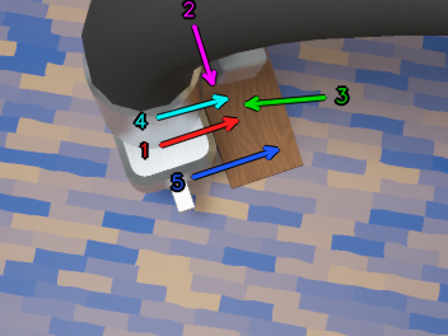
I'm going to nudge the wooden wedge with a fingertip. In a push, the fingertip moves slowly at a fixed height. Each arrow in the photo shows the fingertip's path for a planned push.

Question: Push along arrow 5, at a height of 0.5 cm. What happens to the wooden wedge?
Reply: It slides, and turns counterclockwise by about 45° (seen from above).

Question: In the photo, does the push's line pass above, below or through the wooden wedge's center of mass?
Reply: Below it

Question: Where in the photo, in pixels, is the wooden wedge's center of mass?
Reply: (242, 103)

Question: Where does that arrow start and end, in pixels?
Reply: From (193, 177) to (276, 149)
